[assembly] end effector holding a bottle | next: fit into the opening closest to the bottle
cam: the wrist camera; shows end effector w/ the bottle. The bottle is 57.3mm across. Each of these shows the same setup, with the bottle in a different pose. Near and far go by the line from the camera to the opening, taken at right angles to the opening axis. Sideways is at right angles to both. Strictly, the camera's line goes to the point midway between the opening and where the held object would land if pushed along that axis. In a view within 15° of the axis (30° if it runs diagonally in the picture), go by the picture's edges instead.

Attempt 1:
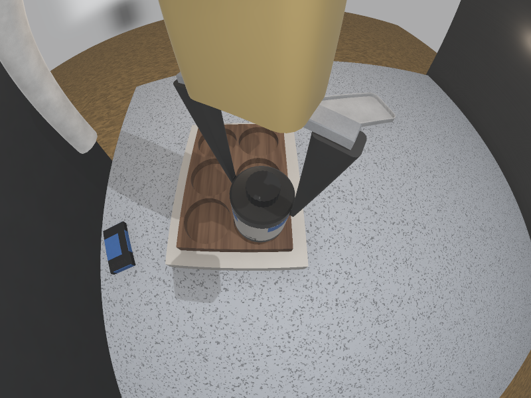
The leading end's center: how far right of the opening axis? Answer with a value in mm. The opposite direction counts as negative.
2

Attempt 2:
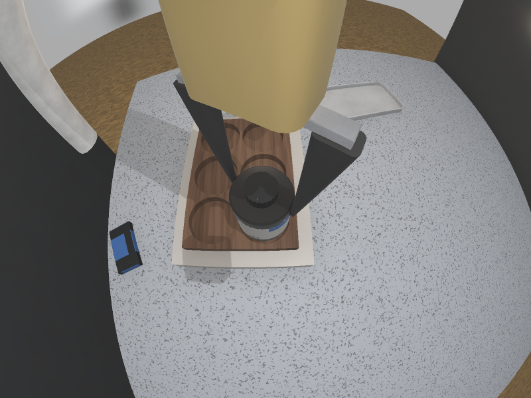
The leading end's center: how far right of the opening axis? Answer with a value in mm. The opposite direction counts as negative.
0

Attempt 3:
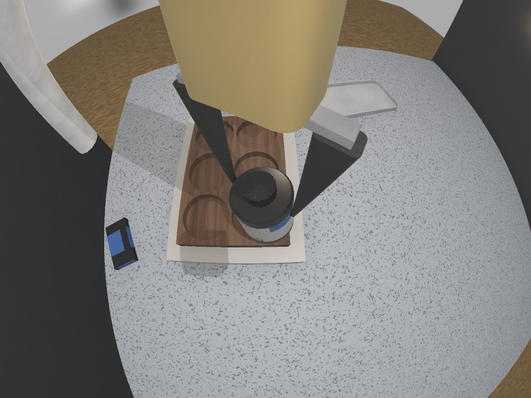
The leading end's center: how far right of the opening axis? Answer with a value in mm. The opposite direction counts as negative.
14

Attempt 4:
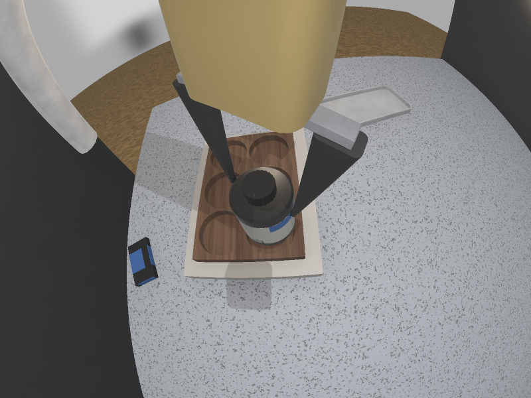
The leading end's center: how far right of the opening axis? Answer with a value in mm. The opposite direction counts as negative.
3

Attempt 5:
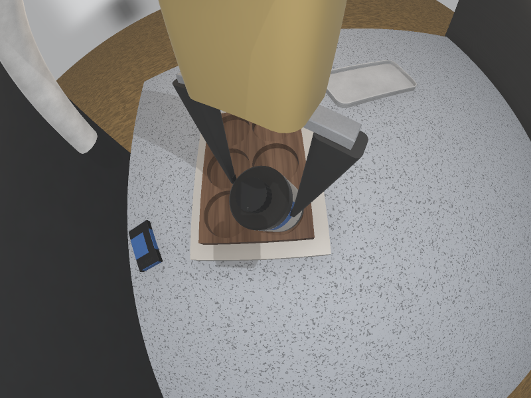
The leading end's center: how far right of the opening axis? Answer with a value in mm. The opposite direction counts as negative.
3

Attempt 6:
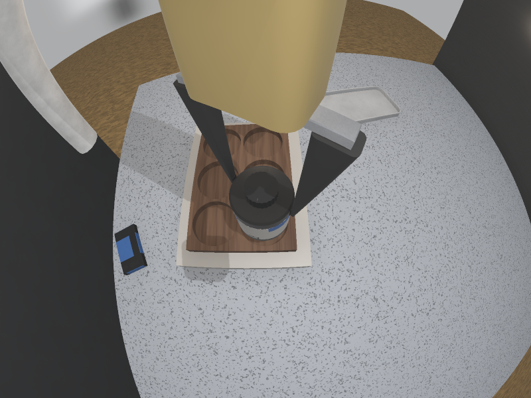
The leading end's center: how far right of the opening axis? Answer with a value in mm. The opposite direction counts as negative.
0

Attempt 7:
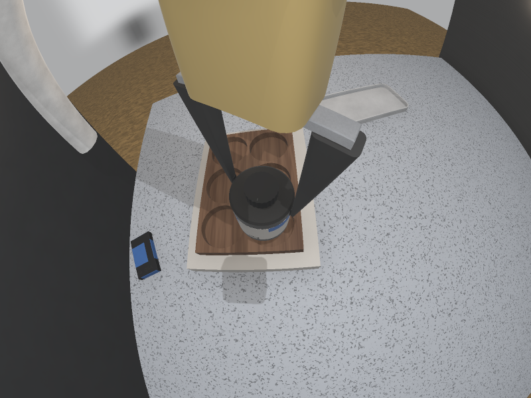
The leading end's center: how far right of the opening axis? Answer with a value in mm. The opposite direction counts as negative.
-4
